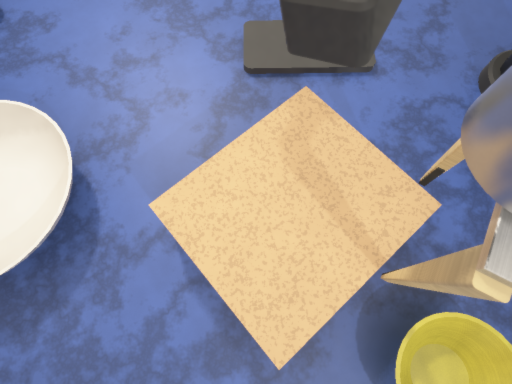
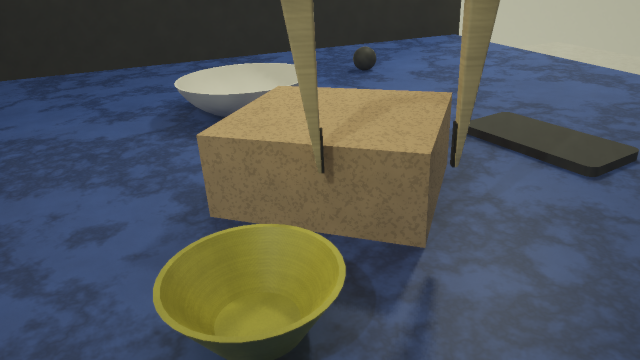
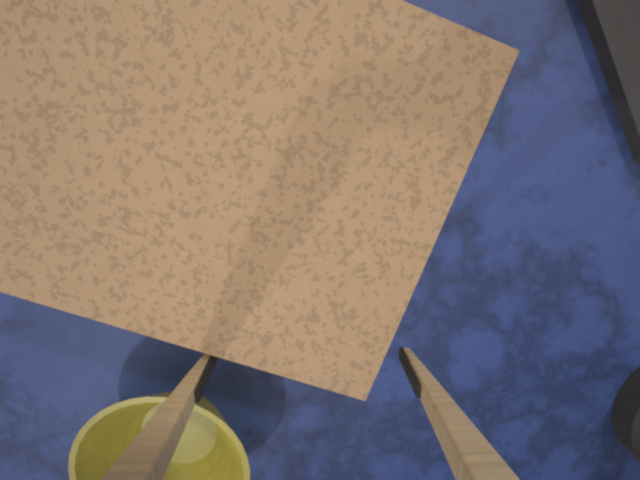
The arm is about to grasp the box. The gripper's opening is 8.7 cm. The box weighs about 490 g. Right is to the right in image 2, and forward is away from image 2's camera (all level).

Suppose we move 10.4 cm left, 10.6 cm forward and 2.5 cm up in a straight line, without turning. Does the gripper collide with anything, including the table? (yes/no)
yes
